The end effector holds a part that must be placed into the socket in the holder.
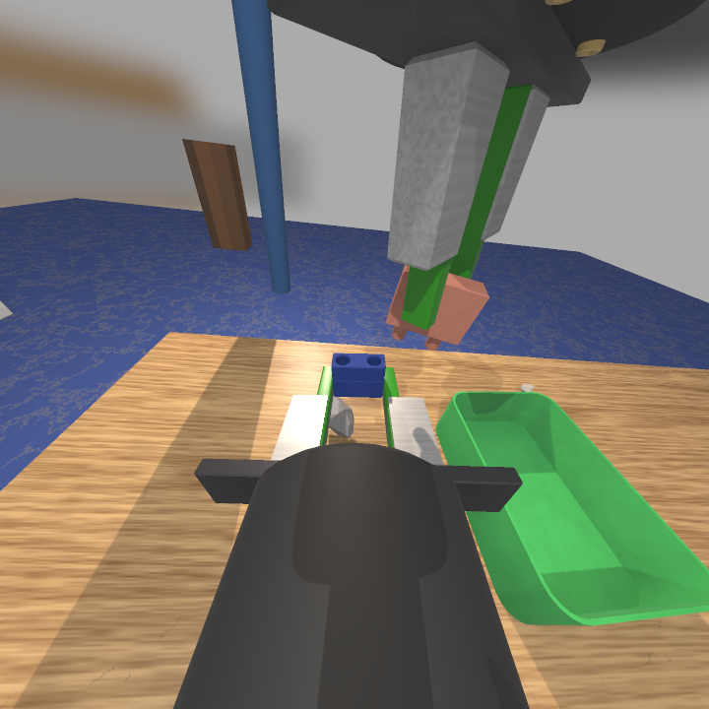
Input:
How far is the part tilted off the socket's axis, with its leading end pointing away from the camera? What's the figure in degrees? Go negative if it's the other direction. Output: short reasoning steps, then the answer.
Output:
Leading end at [413, 341]
10 mm back along its center line: [422, 325]
If it were straight, that would be at [417, 324]
The difference has a component of 0.1 px toward the camera
At about 1.23 px/mm, that's 0.1 / 1.23 = 0.1 mm
Its tail end leans asin(0.1 / 10) = 1° that way, so its leading end points away from the camera
So: 1
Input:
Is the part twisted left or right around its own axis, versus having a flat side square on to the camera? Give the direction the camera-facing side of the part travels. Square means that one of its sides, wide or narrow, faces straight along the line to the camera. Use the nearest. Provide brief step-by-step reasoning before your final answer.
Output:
Across its leading end, its midline runs from [391, 334] to [436, 349]
Square to the camera, that would run from [392, 332] to [436, 352]
So it's rolled about 13° right
So: right
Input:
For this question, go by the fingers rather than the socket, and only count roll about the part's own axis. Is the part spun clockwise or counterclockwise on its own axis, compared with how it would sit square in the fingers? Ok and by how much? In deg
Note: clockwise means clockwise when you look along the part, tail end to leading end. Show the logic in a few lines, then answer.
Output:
Across its leading end, its midline runs from [391, 334] to [436, 349]
Square in the fingers, that would run from [395, 329] to [433, 355]
So it's rolled about 29° counterclockwise
So: 29 degrees counterclockwise
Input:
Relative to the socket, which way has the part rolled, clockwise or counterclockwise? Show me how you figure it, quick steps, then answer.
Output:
Across its leading end, its midline runs from [391, 334] to [436, 349]
Matched to the socket, that would run from [391, 337] to [435, 345]
So it's rolled about 12° clockwise
So: clockwise
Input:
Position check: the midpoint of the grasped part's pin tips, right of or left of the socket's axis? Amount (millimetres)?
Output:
25.9 mm right
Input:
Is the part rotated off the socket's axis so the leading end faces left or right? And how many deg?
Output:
11 degrees left
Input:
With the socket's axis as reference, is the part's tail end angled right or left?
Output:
right
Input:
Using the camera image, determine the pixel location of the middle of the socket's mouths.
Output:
[358, 360]
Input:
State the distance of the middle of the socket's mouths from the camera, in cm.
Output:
11.7 cm
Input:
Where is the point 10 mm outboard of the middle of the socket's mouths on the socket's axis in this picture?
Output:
[358, 344]
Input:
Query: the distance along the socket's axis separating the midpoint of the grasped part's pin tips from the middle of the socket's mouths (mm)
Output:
12.8
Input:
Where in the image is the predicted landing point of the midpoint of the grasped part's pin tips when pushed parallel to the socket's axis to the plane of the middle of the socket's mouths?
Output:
[409, 361]
